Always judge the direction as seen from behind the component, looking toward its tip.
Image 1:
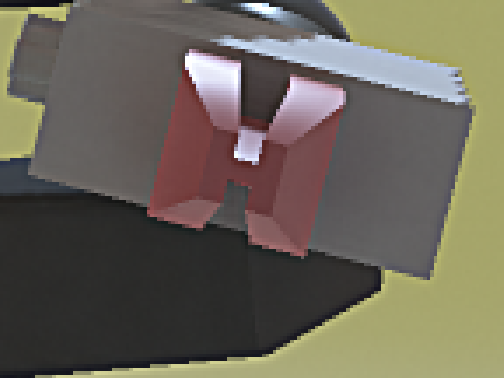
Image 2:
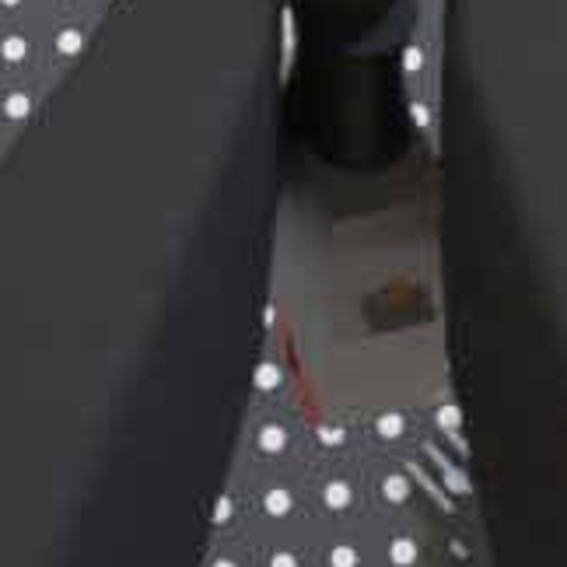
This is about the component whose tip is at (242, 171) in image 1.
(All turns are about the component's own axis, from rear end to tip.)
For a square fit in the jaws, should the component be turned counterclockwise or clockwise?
Clockwise
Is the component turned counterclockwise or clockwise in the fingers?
Counterclockwise
